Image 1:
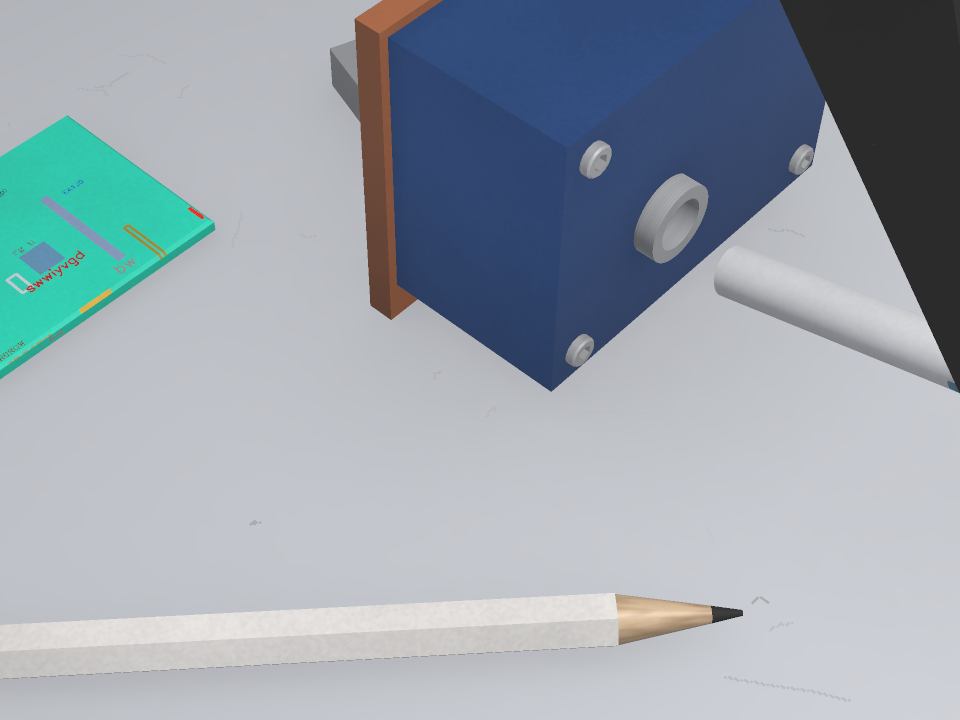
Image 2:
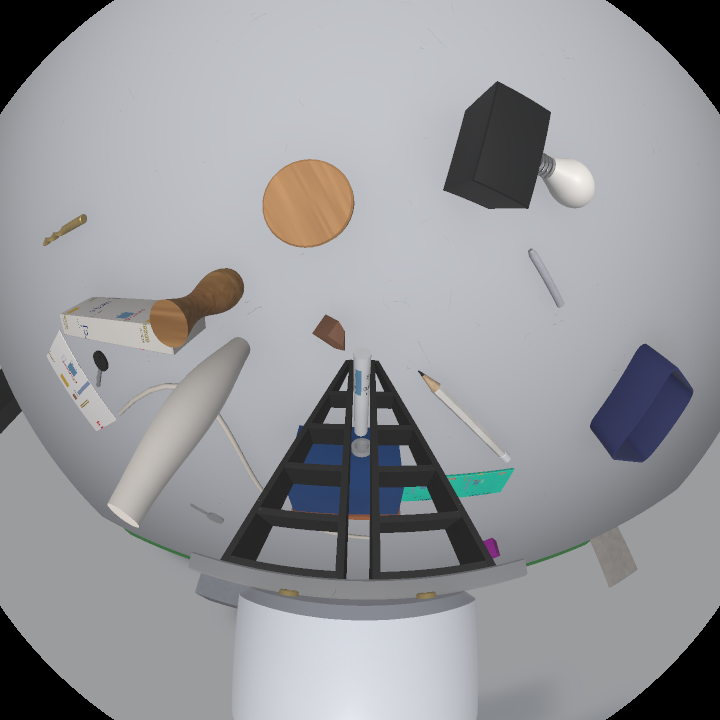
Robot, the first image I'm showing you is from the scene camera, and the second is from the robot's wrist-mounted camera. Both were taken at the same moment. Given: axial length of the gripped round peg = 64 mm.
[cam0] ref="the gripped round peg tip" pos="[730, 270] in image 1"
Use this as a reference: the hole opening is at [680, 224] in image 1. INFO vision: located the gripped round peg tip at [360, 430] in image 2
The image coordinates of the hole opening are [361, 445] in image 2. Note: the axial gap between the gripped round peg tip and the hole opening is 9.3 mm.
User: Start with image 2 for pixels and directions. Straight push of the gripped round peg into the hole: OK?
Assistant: No. Swing the gripped round peg's tail end 14 deg away from the camera, pivoting on its tip. Move the gripped round peg 0.7 mm right and 3.8 mm towards the camera. Then push it straight in.
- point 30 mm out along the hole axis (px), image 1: [847, 327]
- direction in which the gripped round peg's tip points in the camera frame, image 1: [-0.71, -0.35, 0.61]
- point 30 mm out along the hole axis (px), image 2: [362, 408]
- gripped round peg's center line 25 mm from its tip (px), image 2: [361, 406]
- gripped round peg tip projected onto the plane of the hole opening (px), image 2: [360, 441]
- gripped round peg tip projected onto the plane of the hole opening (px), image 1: [681, 240]
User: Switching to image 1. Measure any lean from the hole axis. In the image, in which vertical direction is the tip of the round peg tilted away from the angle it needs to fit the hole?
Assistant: Down
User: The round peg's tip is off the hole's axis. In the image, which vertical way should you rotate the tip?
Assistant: Up
